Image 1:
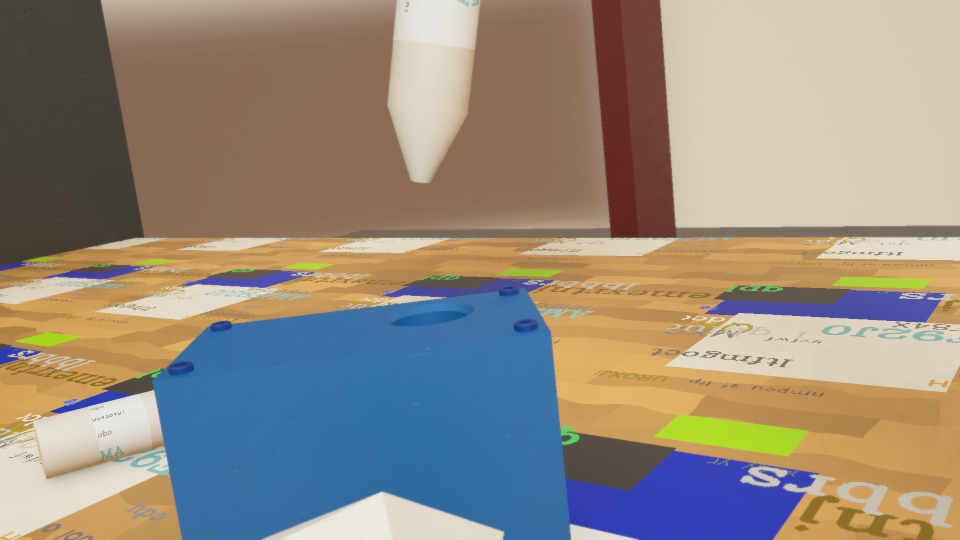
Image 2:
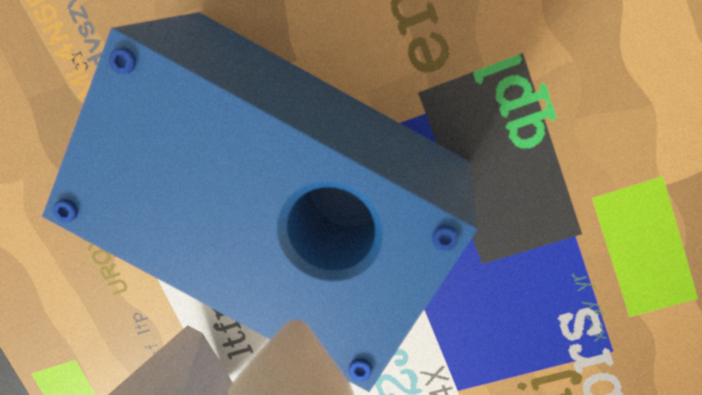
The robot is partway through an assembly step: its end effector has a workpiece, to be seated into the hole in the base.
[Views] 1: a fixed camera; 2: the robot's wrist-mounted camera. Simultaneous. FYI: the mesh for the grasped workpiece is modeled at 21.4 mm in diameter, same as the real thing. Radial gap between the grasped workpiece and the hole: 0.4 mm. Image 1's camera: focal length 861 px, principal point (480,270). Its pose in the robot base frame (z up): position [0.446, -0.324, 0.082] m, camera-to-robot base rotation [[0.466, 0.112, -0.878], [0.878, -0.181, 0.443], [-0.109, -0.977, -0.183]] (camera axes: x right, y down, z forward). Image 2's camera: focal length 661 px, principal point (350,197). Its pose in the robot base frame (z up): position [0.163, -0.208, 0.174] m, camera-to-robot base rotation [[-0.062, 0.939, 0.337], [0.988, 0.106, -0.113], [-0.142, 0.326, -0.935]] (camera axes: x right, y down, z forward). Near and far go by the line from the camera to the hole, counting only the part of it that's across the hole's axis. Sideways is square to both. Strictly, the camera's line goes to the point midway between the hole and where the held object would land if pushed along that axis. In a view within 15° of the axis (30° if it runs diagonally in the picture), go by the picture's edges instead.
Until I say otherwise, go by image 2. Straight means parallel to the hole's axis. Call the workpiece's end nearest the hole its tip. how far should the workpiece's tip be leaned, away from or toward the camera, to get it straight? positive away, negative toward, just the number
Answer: +3.9°

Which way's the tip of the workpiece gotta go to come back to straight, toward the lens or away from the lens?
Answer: Away

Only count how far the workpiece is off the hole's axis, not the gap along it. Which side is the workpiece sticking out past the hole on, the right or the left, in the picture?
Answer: right

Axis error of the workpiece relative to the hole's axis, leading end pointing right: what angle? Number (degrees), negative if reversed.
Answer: -12.5

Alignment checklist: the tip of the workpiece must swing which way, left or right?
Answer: right

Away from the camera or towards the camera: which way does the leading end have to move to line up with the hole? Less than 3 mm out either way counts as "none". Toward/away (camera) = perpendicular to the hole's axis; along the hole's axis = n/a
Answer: Towards

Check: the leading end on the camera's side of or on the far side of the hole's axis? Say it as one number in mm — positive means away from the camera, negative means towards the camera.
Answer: 4.6
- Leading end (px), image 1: (420,181)
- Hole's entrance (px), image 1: (428,314)
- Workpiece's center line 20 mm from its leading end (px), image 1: (427,106)
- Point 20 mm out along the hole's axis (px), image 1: (419,244)
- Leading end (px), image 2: (296,330)
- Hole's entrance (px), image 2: (329,232)
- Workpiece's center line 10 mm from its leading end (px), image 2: (293,366)
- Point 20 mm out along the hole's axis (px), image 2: (313,267)
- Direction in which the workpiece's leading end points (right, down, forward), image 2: [-0.03, -0.46, 0.89]
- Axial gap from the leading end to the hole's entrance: 37.9 mm
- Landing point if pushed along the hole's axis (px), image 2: (329,251)
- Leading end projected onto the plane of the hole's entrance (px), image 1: (436,316)

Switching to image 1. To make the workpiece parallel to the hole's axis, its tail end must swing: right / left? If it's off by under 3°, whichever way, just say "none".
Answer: Left

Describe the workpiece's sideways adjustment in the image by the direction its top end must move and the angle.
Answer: Left, 12.7°
